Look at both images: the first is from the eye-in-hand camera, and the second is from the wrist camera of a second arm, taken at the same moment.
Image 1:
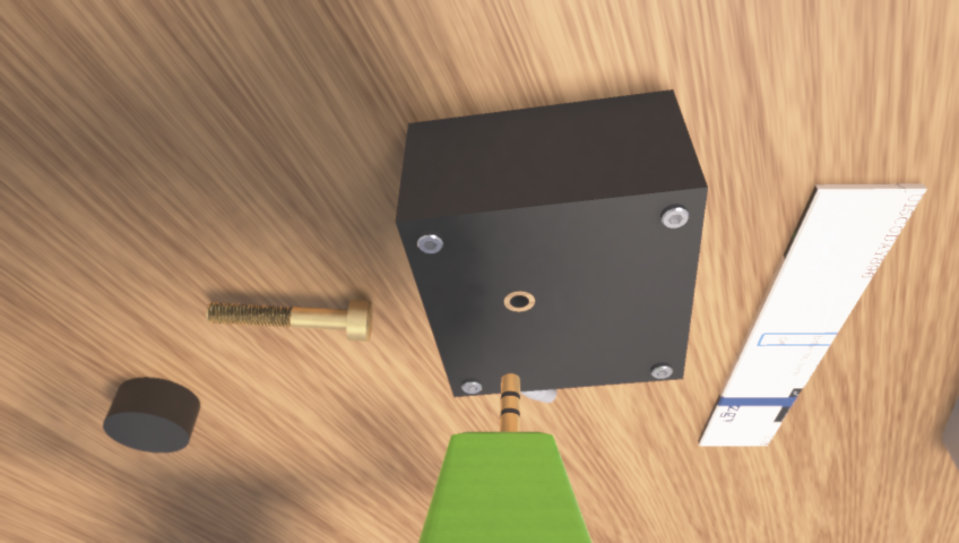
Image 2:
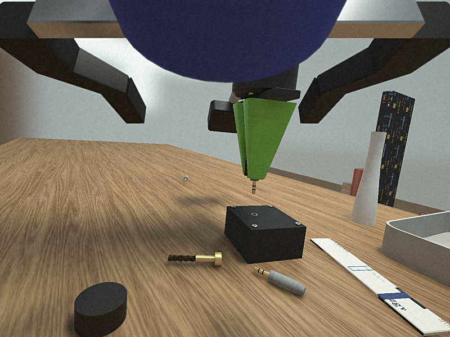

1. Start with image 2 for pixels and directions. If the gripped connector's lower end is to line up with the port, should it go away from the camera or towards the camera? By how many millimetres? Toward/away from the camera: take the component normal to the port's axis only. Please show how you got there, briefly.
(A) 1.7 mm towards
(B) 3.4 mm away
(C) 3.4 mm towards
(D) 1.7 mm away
Image 2: tip at [253, 193], port at [254, 214]
Image 1: tip at [510, 376], port at [519, 301]
Let g be the gap along the axis, d the offset away from image 2's camera, and s the offset to the right in image 2
s ≈ -3.2 mm
In image 2 it looks 19.9 mm out along the axis: 0.94 g + 0.33 d = 19.9
In image 1 it looks 13.8 mm out along the axis: 0.76 g - 0.59 d + 0.27 s = 13.8
Solving: g = 20.6 mm, d = 1.7 mm
Final answer: A
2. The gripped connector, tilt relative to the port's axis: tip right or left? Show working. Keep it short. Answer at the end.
Tip at [253, 193]
10 mm back along its center line: [254, 184]
If it were straight, that would be at [254, 184]
The difference has a component of 0.5 px left
At about 1.02 px/mm, that's 0.5 / 1.02 = 0.5 mm
Its rear end leans asin(0.5 / 10) = 3° that way, so its tip points right
Final answer: right
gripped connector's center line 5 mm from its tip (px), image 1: [510, 400]
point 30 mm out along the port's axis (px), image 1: [525, 430]
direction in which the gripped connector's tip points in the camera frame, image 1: [0.05, -0.73, 0.69]
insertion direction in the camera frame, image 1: [0.00, -0.73, 0.68]
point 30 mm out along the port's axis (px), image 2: [257, 185]
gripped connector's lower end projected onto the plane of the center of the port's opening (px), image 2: [251, 213]
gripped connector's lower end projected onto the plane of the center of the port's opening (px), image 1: [508, 293]
